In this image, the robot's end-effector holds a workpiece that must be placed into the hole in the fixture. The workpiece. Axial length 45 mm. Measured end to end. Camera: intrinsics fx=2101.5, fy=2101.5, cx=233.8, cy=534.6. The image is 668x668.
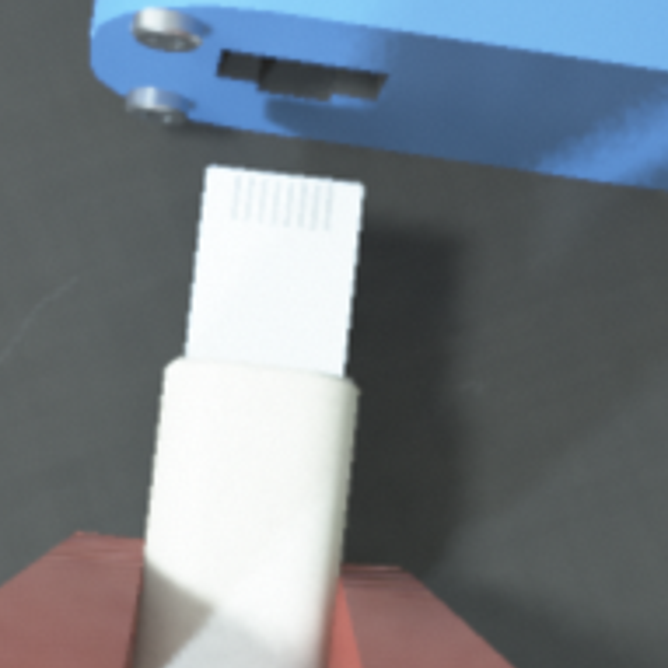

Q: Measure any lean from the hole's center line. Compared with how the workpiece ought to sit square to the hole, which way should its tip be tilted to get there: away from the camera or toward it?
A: Toward it

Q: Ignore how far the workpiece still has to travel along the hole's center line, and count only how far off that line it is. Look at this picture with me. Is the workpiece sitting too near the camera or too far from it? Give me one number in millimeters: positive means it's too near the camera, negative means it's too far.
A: -5 mm

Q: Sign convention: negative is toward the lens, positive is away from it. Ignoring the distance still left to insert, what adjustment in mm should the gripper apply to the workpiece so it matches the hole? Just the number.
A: -5

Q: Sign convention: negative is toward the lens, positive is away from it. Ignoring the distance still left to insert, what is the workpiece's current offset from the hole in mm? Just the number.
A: 5
